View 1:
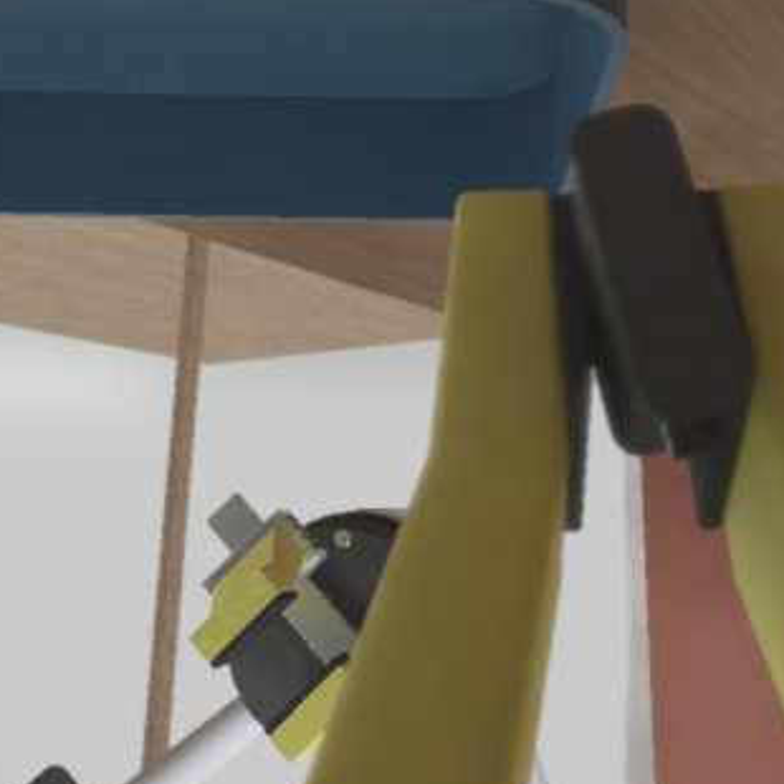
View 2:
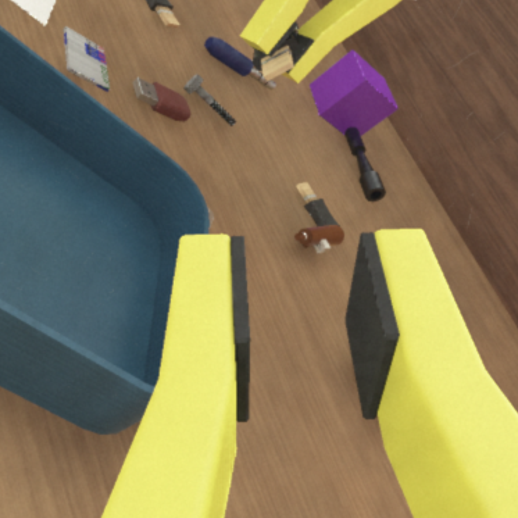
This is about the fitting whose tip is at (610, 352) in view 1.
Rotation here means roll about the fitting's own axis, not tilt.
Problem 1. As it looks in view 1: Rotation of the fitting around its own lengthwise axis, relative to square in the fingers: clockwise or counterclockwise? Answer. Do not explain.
Counterclockwise

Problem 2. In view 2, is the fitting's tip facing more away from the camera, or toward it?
Toward

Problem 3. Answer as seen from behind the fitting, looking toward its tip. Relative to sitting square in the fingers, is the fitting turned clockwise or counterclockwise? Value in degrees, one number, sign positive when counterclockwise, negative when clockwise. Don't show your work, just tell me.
+12

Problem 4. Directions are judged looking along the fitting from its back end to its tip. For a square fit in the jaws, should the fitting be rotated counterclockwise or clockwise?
Clockwise

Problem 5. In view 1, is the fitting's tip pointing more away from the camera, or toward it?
Away
